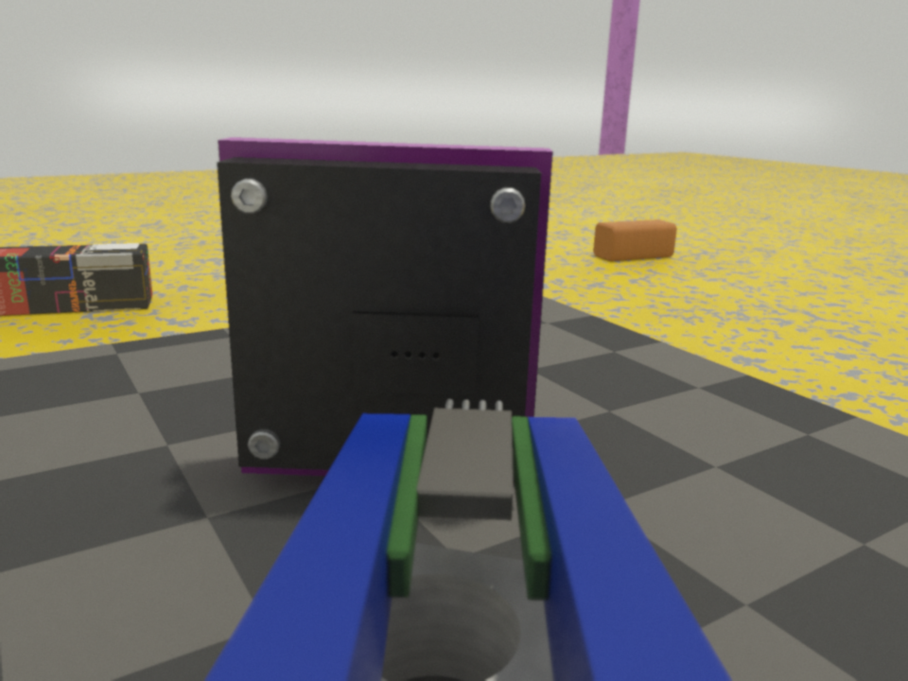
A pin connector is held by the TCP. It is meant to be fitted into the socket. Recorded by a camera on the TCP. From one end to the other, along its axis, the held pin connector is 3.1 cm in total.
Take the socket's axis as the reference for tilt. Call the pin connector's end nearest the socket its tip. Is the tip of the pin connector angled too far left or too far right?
Too far right
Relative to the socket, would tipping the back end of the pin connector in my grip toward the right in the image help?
Yes
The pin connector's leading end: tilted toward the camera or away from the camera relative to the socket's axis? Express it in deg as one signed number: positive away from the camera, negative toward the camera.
0
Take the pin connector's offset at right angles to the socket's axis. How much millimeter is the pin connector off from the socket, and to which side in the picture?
10.6 mm to the right
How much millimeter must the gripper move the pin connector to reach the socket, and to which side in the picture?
10.6 mm to the left
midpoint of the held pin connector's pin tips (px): x=474, y=403
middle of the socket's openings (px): x=415, y=355
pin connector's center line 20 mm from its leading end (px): x=468, y=463
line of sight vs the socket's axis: 20°
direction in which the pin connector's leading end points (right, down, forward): [0.06, -0.31, 0.95]
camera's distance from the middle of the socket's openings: 13.5 cm
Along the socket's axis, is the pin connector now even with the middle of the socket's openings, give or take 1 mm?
no
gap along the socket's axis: 21.6 mm
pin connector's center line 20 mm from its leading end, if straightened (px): x=475, y=465
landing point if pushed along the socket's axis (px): x=473, y=355
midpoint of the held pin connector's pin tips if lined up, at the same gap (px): x=405, y=402
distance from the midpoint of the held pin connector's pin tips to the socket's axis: 10.7 mm
